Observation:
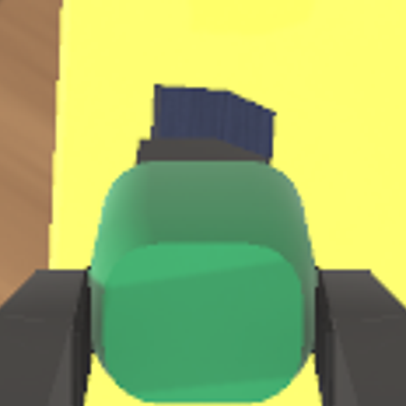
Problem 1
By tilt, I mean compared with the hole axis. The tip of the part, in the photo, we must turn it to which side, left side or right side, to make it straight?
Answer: right
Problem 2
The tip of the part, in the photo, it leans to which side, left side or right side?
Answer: left
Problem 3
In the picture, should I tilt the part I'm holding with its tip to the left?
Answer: No
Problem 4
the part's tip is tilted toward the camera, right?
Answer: no
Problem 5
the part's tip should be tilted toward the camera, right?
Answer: yes
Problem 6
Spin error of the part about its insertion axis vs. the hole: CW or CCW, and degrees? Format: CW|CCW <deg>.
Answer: CCW 3.9
